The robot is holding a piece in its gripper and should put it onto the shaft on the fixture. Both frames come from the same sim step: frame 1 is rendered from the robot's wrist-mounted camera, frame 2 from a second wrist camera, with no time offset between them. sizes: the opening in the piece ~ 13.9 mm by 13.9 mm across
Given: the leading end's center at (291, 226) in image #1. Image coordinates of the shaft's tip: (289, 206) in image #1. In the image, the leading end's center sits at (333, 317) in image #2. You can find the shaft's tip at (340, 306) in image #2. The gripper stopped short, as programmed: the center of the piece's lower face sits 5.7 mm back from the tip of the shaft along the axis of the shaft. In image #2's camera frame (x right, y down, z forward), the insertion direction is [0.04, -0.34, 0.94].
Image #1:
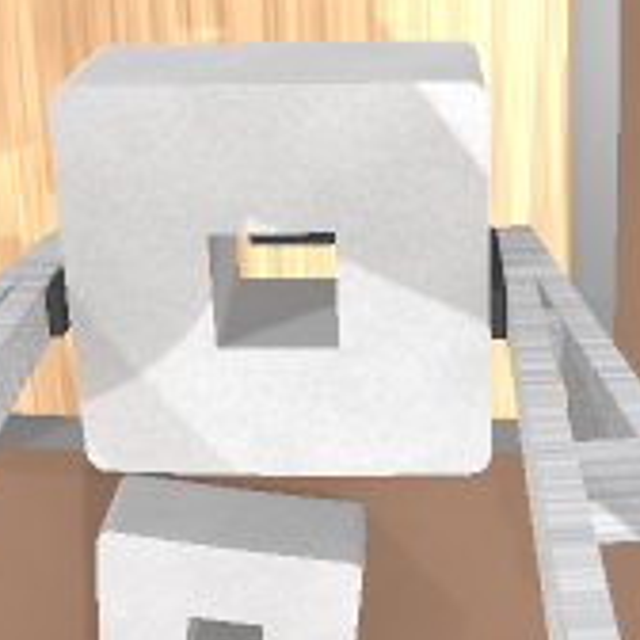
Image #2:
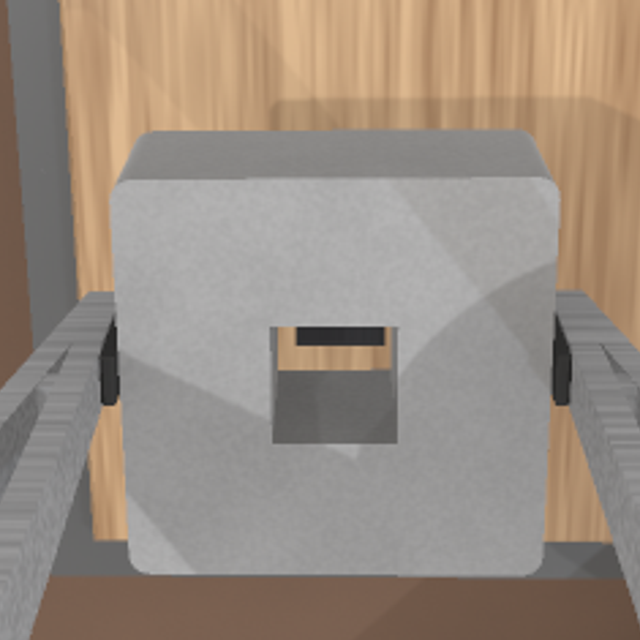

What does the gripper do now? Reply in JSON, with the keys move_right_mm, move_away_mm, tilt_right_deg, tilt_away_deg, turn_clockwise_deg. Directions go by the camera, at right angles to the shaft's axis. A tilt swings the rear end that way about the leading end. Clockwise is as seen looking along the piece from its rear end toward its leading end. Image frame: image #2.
{"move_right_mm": 0.8, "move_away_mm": 0.7, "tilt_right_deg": 0, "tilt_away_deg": 0, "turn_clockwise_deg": 0}
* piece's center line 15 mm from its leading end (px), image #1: (279, 271)
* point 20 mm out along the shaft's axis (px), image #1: (273, 263)
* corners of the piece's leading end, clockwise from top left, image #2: (132, 130), (536, 127), (520, 490), (150, 489)
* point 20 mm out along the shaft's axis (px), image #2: (340, 368)
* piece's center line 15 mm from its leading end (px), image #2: (334, 365)
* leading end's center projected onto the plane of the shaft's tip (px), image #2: (333, 301)
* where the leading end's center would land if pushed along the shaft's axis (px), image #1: (295, 211)
